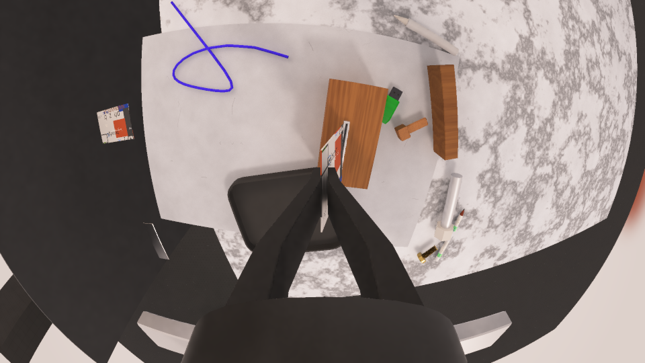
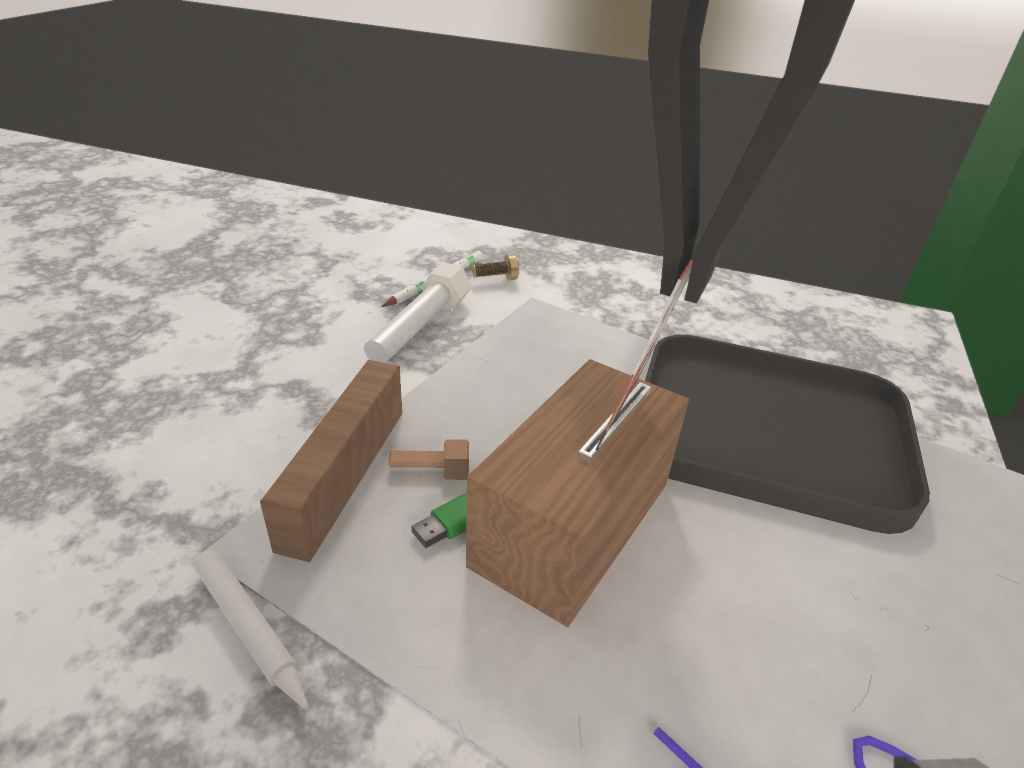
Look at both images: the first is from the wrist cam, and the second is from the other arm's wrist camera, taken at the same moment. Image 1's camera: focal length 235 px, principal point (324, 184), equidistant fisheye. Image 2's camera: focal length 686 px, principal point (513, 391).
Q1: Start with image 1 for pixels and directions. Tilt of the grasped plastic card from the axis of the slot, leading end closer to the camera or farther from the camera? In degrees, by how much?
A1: farther, 4°
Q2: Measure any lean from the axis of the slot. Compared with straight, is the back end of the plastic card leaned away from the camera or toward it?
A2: Toward the camera
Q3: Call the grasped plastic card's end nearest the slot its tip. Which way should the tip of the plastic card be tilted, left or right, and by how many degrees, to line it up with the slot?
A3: Left, 11 degrees
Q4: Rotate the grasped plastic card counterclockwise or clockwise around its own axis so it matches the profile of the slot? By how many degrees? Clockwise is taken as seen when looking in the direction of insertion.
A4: clockwise, 8°
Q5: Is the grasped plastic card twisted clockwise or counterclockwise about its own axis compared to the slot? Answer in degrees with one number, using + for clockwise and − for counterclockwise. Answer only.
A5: -8
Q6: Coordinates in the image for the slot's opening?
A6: (341, 152)
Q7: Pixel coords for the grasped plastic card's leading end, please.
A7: (342, 153)
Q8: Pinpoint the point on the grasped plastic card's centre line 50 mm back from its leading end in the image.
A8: (332, 172)
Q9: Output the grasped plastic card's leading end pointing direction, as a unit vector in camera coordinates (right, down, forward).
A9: [0.21, -0.41, 0.89]
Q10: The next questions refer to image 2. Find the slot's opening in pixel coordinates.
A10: (617, 416)
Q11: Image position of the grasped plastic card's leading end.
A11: (617, 412)
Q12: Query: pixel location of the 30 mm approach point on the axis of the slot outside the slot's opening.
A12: (627, 359)
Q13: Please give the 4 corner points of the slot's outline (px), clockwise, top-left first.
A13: (641, 386), (644, 387), (589, 450), (586, 449)
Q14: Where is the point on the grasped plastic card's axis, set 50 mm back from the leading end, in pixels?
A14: (661, 324)
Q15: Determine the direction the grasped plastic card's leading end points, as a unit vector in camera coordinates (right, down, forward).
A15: [-0.23, 0.69, 0.68]
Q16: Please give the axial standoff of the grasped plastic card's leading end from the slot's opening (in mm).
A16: 2 mm
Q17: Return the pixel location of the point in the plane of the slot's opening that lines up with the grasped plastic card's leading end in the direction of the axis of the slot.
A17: (617, 416)
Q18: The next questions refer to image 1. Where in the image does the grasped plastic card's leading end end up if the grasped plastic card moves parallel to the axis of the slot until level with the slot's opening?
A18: (341, 152)
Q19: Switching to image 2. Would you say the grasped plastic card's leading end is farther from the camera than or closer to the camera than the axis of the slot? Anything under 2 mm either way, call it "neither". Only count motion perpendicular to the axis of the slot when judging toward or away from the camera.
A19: neither
